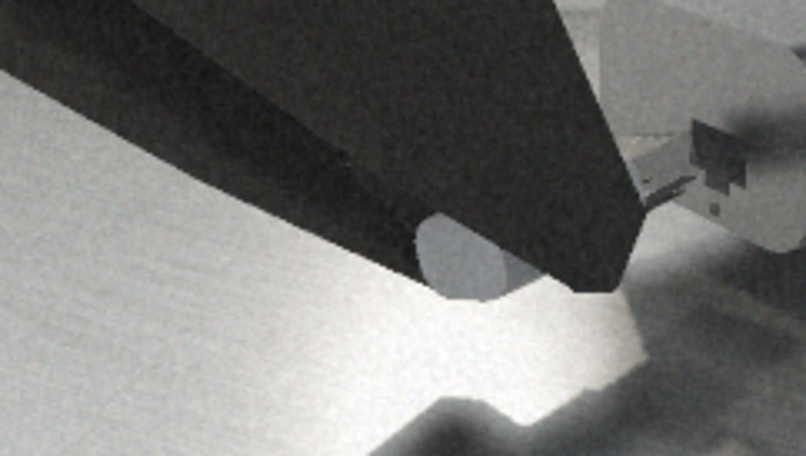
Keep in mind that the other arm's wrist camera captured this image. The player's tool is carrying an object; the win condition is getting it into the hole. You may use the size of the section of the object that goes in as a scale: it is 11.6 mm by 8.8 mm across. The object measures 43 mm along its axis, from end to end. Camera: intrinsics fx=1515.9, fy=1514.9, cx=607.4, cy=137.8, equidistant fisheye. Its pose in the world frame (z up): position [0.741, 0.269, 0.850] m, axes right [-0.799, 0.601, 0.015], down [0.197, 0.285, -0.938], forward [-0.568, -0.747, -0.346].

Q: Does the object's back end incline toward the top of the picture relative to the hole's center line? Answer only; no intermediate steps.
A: no

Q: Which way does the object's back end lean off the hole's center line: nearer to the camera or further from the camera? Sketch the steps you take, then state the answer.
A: If it were straight, the object would be seen about 53° from end-on
It's seen about 39° from end-on
Its back end leans 53 - 39 = 14° nearer to the camera, so its tip points further from the camera
Final answer: nearer

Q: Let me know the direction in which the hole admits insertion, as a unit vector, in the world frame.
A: [-1.00, 0.00, 0.00]

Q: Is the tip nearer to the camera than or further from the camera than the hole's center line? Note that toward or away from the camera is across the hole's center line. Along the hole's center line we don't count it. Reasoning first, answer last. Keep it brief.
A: Tip at (664, 154), hole at (718, 153)
Gap along the axis ≈ 7.3 mm
Pushed straight in, it lands at (703, 144)
Its miss has a component of 11.7 px further from the camera
Scale that way ≈ 4.34 px/mm
Offset = 11.7 / 4.34 = 2.7 mm
Final answer: further

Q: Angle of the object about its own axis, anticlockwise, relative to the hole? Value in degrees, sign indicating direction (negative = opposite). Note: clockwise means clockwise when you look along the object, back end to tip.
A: 17

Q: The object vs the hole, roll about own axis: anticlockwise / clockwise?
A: anticlockwise

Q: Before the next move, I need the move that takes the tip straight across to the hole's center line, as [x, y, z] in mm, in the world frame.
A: [0.0, 3.2, -0.4]

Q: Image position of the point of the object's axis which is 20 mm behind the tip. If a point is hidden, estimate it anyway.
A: (577, 199)

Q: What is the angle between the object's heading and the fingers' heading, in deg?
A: 54 deg

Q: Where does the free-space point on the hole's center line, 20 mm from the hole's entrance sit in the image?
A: (605, 183)

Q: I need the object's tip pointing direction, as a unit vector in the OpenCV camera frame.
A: [0.59, -0.28, 0.75]

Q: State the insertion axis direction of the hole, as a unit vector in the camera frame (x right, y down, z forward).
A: [0.80, -0.20, 0.57]
